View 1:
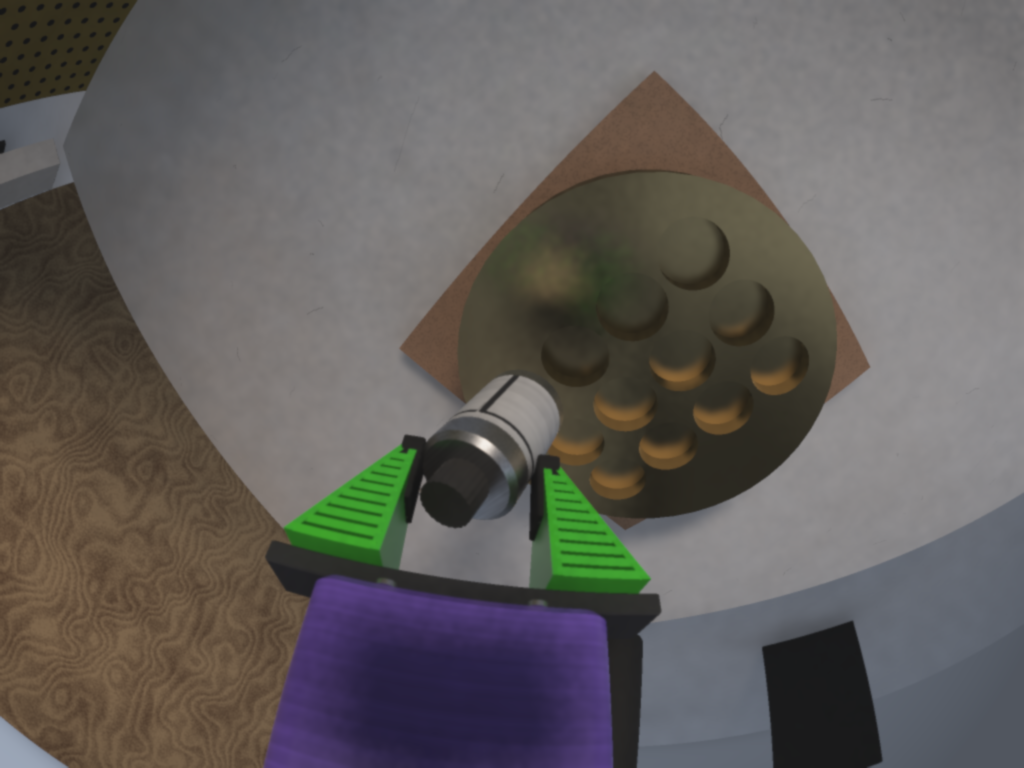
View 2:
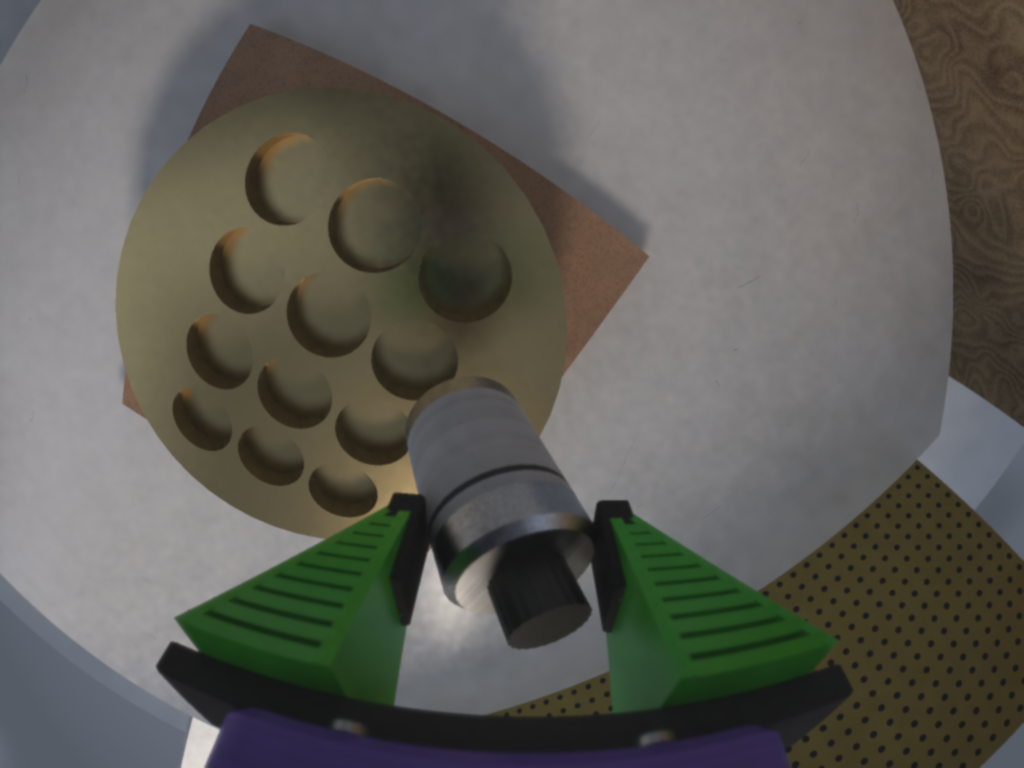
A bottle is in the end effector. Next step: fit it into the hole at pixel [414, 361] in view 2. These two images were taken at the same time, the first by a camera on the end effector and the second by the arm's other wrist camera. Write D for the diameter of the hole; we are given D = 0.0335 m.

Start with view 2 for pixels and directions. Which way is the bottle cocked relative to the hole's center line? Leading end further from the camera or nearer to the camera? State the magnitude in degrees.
4 degrees nearer

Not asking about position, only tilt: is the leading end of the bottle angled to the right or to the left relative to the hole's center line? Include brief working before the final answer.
Leading end at [461, 423]
50 mm back along its center line: [524, 570]
If it were straight, that would be at [472, 565]
The difference has a component of 54.4 px to the right
At about 5.23 px/mm, that's 54.4 / 5.23 = 10.4 mm
Its rear end leans asin(10.4 / 50) = 12° that way, so its leading end points to the left
Final answer: left

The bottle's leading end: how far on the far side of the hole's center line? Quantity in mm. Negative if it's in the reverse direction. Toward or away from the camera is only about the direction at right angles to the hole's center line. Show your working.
View 2: leading end at [461, 423], hole at [414, 361]
View 1: leading end at [524, 406], hole at [575, 357]
Let g be the gap along the axis, d the offset away from view 2's camera, and s the offset to the right in view 2
s ≈ 16.5 mm
In view 2 it looks 14.4 mm out along the axis: 0.4 g + 0.91 d - 0.12 s = 14.4
In view 1 it looks 21.6 mm out along the axis: 0.46 g - 0.86 d - 0.19 s = 21.6
Solving: g = 48.0 mm, d = -3.1 mm
Final answer: -3.1
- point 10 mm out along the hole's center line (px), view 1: [573, 367]
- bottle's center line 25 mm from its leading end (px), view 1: [499, 437]
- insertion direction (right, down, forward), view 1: [0.19, -0.51, 0.84]
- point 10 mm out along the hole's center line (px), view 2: [412, 372]
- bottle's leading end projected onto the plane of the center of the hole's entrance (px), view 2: [458, 357]
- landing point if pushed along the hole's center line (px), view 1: [541, 352]
